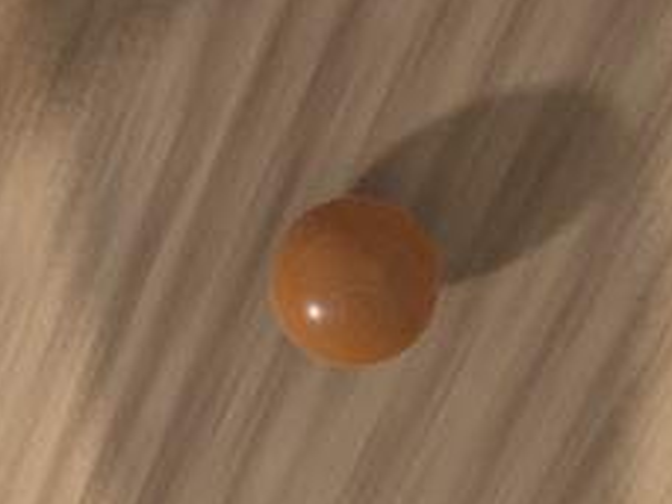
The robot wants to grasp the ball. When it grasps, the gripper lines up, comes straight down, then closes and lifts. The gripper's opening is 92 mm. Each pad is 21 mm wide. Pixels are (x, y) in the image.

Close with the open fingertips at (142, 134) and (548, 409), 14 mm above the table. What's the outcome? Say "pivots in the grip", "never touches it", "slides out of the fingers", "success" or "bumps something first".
success
